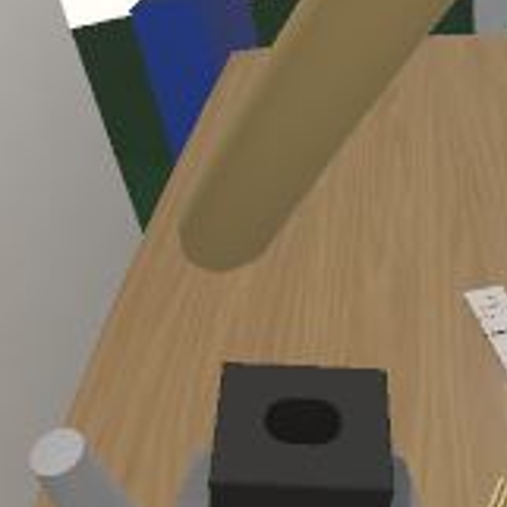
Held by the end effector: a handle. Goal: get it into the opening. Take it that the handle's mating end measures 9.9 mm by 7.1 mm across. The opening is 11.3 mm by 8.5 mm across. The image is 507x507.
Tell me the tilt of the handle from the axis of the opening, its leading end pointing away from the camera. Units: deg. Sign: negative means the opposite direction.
11

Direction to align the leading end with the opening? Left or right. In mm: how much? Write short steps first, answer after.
Leading end at [207, 255], opening at [303, 420]
Gap along the axis ≈ 31.1 mm
Pushed straight in, it lands at [220, 429]
Its miss has a component of 83.0 px left
Scale that way ≈ 7.04 px/mm
Offset = 83.0 / 7.04 = 11.8 mm
Answer: right, 11.8 mm

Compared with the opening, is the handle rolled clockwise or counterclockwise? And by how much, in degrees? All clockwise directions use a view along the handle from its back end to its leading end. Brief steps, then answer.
Across its leading end, its midline runs from [182, 246] to [232, 264]
Matched to the opening, that would run from [182, 246] to [232, 264]
So it's rolled about 0°
Answer: 0 degrees

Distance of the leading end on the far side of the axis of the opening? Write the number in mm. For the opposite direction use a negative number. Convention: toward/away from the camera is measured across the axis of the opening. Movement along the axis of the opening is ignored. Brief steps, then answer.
Leading end at [207, 255], opening at [303, 420]
Gap along the axis ≈ 31.1 mm
Pushed straight in, it lands at [220, 429]
Its miss has a component of 8.8 px toward the camera
Scale that way ≈ 5.55 px/mm
Offset = 8.8 / 5.55 = 1.6 mm
Answer: -1.6

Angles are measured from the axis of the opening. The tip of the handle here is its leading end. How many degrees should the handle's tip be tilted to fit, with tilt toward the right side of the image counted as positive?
25°

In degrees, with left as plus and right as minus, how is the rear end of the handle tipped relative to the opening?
-25°
